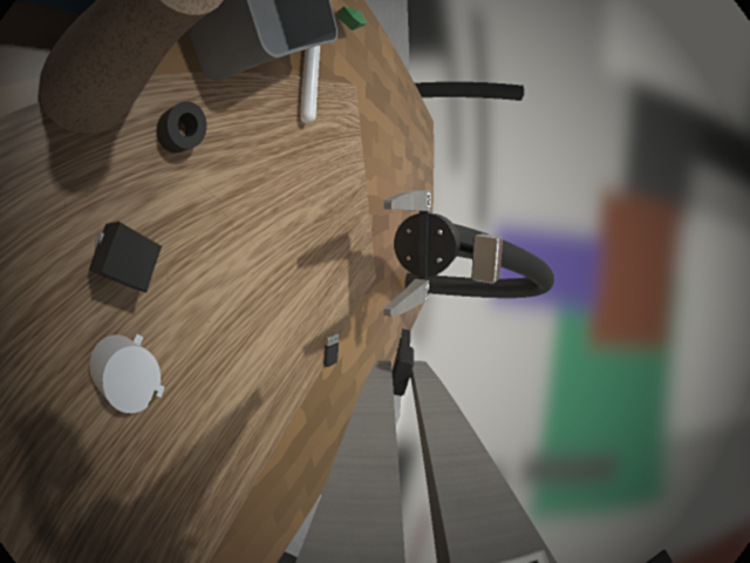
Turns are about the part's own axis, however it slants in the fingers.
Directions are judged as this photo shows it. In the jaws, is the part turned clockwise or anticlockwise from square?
Clockwise
